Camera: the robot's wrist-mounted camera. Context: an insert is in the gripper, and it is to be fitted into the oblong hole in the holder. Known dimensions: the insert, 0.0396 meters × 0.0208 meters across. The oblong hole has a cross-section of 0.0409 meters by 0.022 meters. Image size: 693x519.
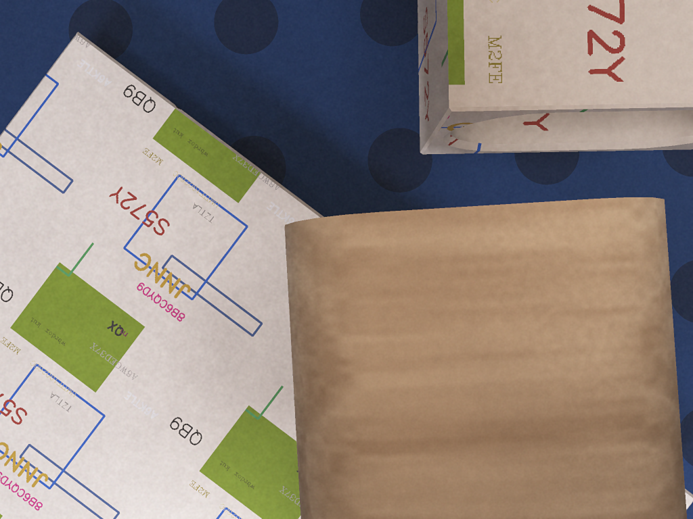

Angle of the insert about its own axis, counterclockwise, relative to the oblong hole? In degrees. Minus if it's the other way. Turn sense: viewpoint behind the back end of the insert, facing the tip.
1.3

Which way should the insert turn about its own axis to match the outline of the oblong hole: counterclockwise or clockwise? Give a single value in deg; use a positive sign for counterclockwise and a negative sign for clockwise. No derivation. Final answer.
-1.3

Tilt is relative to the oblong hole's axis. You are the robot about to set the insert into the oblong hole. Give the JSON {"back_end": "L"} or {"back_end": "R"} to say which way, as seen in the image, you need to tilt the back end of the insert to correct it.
{"back_end": "L"}

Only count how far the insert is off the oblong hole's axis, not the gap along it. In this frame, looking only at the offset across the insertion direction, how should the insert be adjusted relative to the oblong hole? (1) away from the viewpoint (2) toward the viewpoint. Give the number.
1

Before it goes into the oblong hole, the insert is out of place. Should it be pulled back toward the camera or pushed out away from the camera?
Pushed out

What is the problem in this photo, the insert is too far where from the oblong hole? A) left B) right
A

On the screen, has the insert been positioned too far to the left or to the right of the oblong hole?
It has been positioned too far to the left.

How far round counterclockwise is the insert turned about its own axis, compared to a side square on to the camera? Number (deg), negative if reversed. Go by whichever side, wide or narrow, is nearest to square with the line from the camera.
-10.6

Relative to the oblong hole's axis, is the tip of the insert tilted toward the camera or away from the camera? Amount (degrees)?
Away, 0.4 deg

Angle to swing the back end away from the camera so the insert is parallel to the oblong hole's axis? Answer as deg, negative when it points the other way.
0.4
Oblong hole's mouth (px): (595,133)
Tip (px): (466,216)
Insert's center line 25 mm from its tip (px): (481,448)
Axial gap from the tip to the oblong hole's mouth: 13 mm
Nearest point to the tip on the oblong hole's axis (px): (597,224)
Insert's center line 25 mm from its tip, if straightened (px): (470,446)
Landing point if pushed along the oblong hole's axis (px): (464,98)
